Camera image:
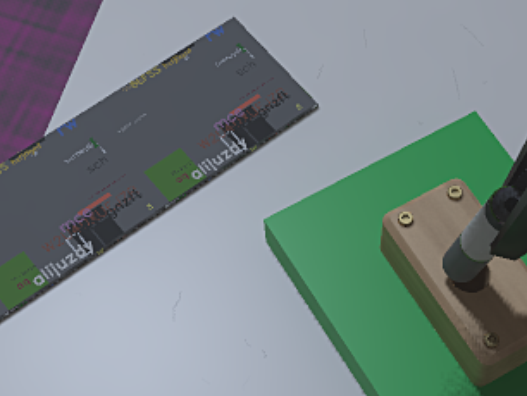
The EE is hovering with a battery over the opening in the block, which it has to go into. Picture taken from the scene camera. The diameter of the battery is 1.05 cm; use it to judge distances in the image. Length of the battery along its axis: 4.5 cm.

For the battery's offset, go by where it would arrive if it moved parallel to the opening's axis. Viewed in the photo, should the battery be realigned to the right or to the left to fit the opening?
Right
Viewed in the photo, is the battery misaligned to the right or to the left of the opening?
Left
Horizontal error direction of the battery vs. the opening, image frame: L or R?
L
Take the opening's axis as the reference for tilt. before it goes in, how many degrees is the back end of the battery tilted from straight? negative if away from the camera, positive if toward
+6°
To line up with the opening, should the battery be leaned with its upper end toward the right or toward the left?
Its upper end should be leaned toward the left.
